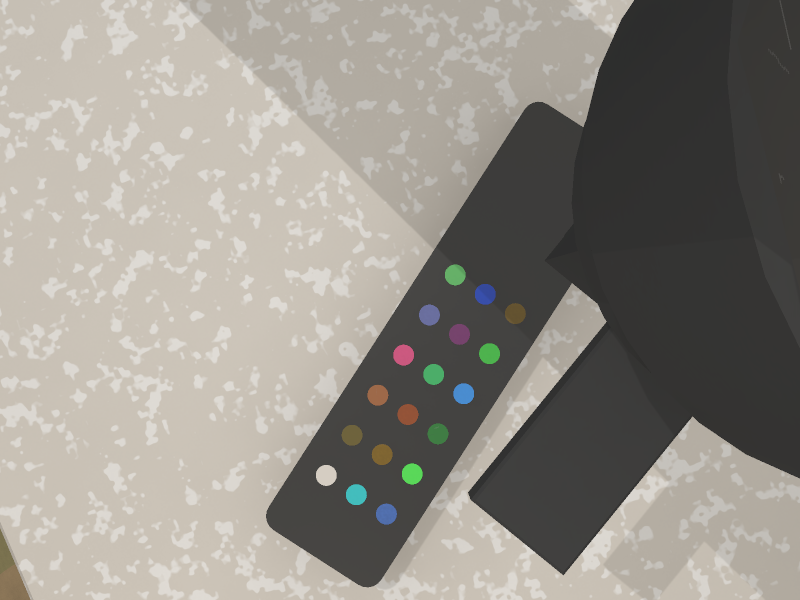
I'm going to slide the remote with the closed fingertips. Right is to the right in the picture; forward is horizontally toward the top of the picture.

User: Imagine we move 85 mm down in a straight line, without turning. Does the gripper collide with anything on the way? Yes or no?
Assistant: Yes
